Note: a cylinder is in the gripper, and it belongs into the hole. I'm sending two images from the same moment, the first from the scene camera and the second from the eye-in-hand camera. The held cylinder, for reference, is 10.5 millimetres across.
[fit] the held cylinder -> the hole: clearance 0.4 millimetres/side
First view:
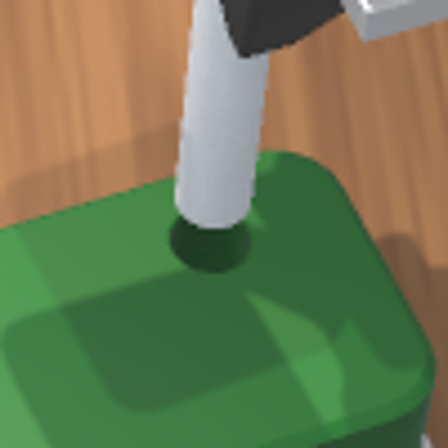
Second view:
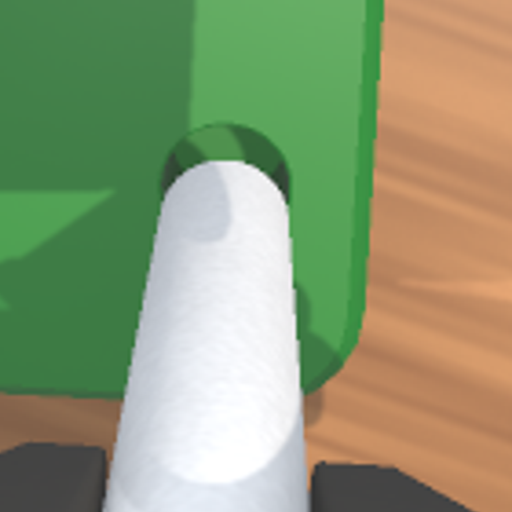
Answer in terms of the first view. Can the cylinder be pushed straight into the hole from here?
Yes. It's lined up and straight, so push it straight in.
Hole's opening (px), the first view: [211, 238]
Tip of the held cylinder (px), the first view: [213, 198]
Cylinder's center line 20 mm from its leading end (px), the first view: [223, 106]
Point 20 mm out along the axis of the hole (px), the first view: [221, 150]
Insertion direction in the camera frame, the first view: [-0.08, 0.61, 0.79]
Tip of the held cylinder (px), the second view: [224, 221]
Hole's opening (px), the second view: [225, 187]
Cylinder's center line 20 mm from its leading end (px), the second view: [217, 326]
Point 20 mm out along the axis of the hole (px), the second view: [219, 276]
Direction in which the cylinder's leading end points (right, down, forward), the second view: [0.05, -0.19, 0.98]
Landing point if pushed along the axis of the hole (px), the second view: [226, 184]
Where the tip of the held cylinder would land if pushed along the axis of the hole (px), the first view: [208, 238]

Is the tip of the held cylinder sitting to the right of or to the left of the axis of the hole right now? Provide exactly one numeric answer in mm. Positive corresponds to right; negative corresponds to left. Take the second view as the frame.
0.1
